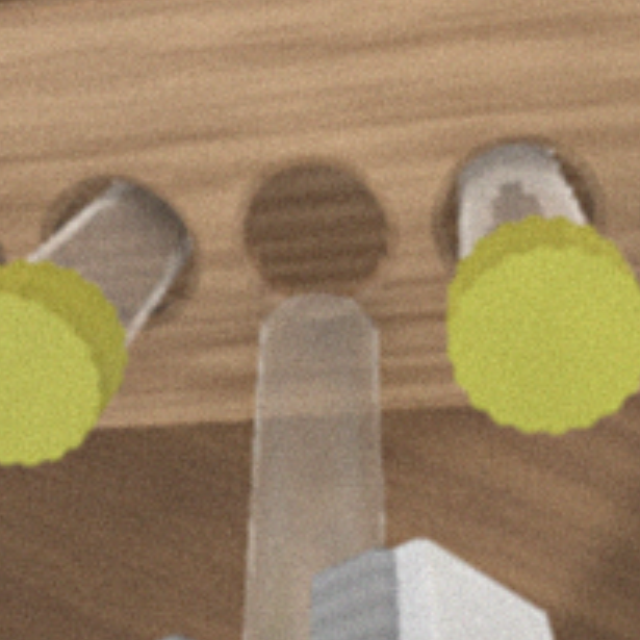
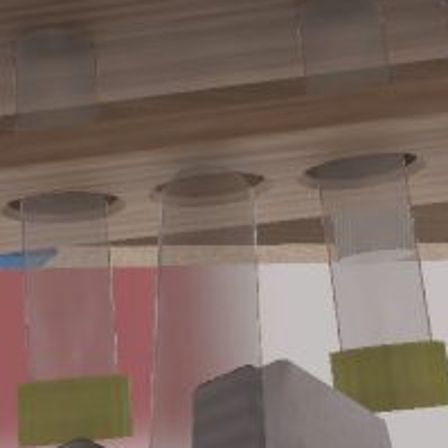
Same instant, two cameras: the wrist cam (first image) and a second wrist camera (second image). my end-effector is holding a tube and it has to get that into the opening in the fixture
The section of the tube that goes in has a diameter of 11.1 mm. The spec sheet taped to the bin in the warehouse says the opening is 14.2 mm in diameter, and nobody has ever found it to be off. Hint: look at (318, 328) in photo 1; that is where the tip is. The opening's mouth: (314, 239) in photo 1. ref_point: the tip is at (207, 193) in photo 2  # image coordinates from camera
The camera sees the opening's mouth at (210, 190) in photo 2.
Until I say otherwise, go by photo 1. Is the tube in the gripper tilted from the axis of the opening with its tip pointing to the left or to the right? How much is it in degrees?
Left, 12°
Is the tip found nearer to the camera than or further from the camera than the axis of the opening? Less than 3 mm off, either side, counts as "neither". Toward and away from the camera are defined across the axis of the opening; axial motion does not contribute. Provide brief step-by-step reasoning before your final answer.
Photo 1: tip at (318, 328), opening at (314, 239)
Photo 2: tip at (207, 193), opening at (210, 190)
Let g be the gap along the axis, d the offset away from photo 1's camera, and s the offset to the right in photo 1
s ≈ 2.9 mm
In photo 1 it looks 7.9 mm out along the axis: 0.31 g + 0.95 d - 0.04 s = 7.9
In photo 2 it looks 0.2 mm out along the axis: 0.97 g - 0.24 d - 0.08 s = 0.2
Solving: g = 2.3 mm, d = 7.7 mm
=> Further
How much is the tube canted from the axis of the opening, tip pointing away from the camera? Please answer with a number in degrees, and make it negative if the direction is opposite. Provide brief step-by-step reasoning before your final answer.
If it were straight, the tube would be seen about 23° from end-on
It's seen about 48° from end-on
Its tail end leans 48 - 23 = 25° further from the camera, so its tip points nearer to the camera
=> -25
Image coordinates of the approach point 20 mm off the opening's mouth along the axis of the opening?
(287, 314)
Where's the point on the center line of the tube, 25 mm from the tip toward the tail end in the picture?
(316, 558)
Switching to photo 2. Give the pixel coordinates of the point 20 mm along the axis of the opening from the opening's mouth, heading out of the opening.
(225, 346)
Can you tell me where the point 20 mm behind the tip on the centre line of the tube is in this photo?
(207, 338)
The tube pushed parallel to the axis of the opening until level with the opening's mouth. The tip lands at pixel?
(205, 173)
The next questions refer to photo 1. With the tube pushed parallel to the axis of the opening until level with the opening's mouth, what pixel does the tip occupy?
(321, 319)
